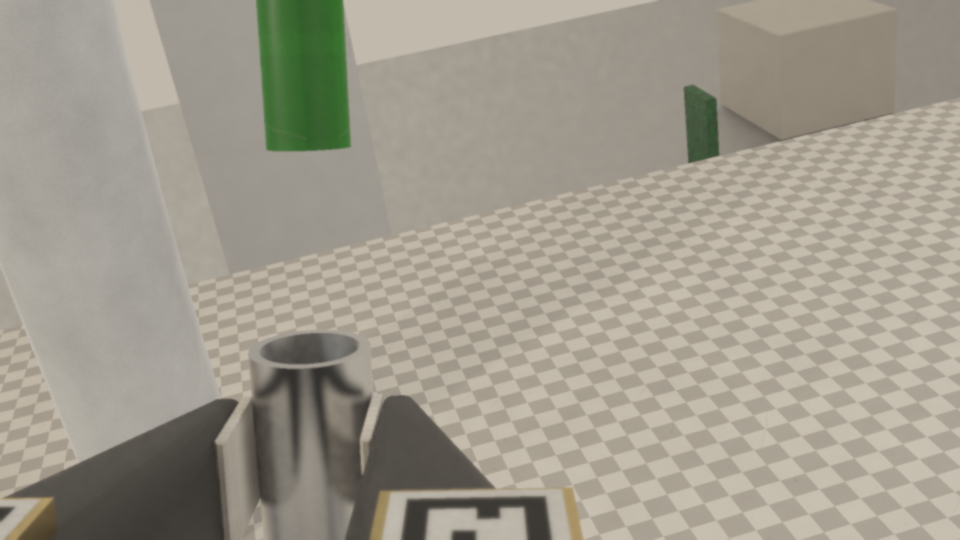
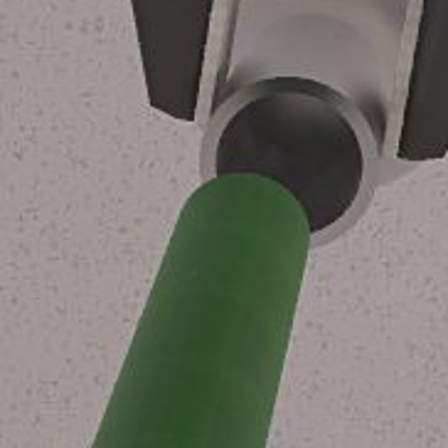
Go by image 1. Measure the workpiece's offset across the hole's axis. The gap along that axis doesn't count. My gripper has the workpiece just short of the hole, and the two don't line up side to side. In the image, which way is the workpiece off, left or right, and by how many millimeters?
Right, 1.7 mm
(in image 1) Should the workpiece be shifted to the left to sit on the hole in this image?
Yes
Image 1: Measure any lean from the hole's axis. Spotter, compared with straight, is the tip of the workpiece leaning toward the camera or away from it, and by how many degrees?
Toward the camera, 3°
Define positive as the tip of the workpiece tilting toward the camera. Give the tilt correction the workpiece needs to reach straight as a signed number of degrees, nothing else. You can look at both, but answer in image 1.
-3
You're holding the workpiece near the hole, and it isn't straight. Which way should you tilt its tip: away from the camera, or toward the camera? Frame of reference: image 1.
away
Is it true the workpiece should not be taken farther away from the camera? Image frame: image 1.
No
